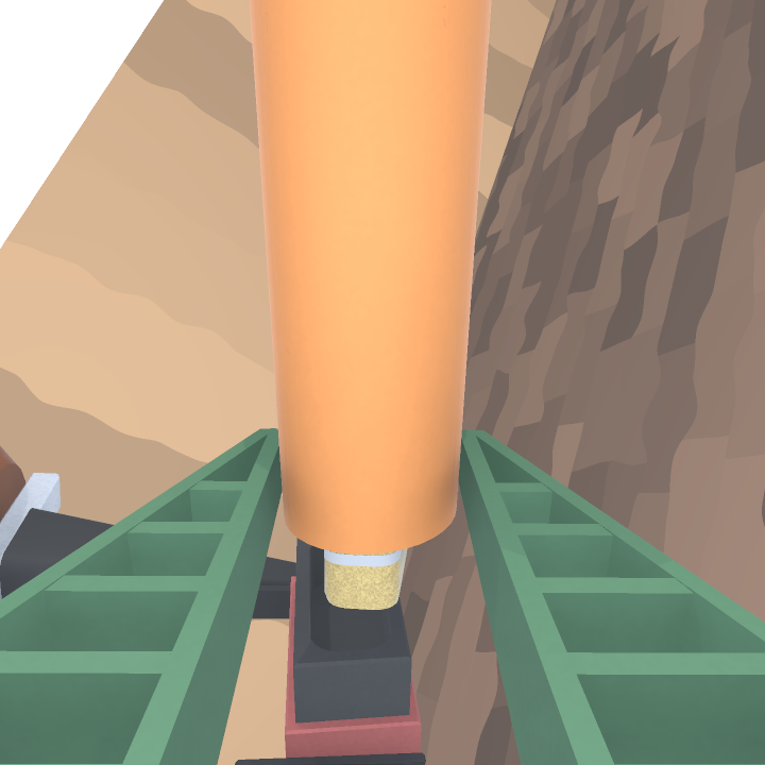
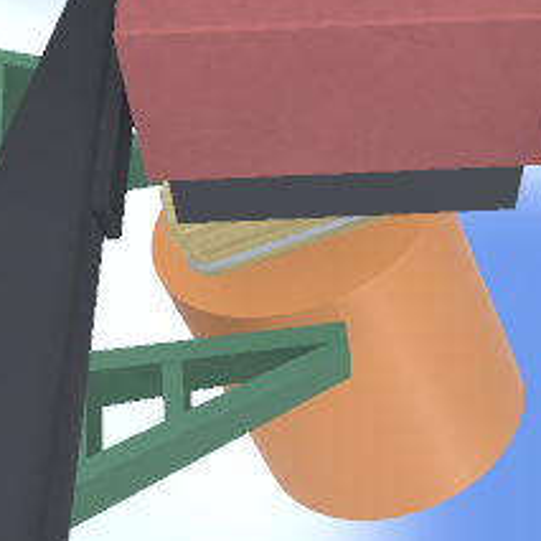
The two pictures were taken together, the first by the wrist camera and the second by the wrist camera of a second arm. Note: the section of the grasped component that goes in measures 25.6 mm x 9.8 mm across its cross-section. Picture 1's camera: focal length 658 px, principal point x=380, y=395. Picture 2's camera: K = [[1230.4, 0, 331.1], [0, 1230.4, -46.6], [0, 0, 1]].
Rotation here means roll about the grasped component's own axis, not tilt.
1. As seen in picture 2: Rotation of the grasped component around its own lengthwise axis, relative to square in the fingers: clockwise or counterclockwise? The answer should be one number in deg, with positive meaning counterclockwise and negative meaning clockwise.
7

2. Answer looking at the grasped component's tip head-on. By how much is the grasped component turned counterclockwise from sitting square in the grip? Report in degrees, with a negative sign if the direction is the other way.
7

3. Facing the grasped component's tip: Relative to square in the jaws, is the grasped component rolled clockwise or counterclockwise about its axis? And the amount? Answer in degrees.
7 degrees counterclockwise

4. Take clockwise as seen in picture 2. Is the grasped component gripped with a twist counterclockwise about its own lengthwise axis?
Yes
